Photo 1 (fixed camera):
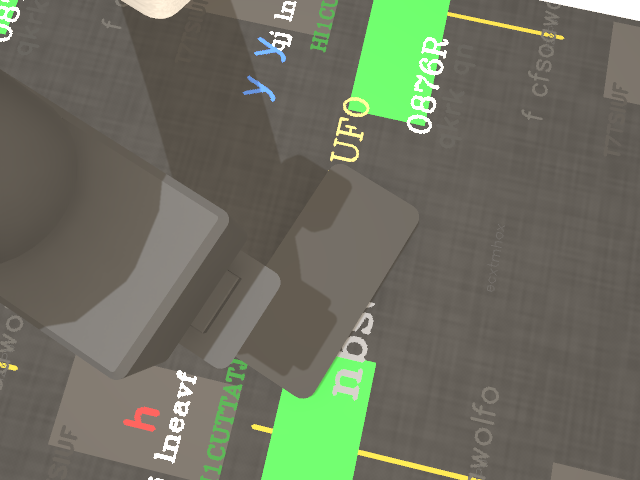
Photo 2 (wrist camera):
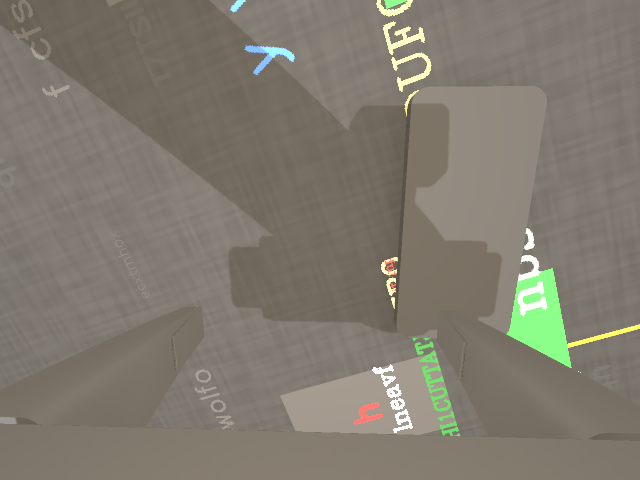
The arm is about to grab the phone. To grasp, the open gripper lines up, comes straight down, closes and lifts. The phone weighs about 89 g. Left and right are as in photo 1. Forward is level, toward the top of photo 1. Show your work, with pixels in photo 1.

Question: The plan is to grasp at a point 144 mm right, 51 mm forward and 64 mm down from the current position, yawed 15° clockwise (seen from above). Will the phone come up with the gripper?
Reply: Open fingertips: (339, 134) and (442, 238)
Their height above the table: 6 mm
Way in: clear.
The fingers overlap it by 4 mm from their tips.
They meet a corner or a slope.
That's too steep for friction to hold.
Answer: No
